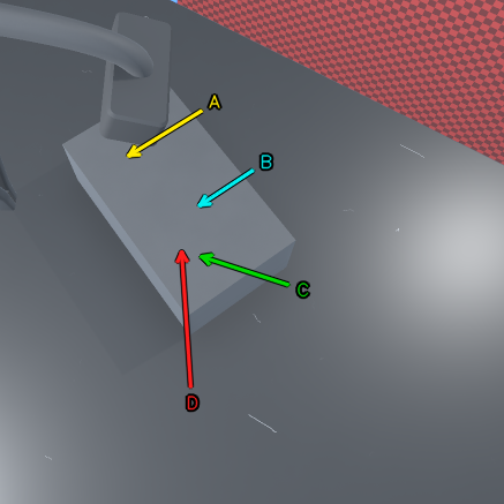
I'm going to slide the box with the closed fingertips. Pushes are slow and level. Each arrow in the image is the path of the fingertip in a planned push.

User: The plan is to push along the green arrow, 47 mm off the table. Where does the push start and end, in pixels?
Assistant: From [287, 284] to [201, 256]

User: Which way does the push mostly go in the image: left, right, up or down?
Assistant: left

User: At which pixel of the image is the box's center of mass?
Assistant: [177, 207]

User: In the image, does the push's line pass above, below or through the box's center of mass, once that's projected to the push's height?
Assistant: Below it

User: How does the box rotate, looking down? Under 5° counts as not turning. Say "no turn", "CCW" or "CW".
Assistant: CW
